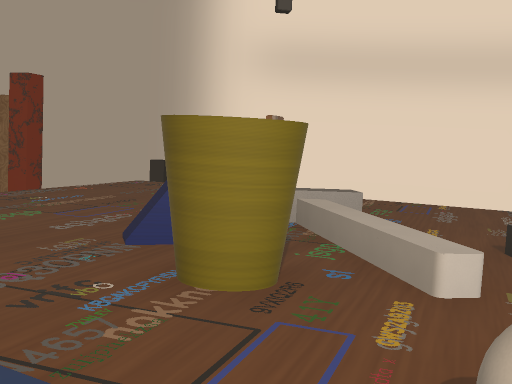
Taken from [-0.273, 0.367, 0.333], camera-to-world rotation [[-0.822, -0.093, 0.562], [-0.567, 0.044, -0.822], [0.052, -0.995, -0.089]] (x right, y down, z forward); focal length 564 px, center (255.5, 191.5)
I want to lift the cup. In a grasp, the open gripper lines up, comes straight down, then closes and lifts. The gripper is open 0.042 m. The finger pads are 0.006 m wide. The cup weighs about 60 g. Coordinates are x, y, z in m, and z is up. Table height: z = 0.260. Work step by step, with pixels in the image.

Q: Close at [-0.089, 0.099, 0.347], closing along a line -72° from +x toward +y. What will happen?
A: Open fingertips: [248, 115] and [268, 119]
Their height above the table: 0.087 m
Way in: clear.
Between the pads: nothing. They close 0.003 m short of it.
Answer: The fingers miss it, and close on air.
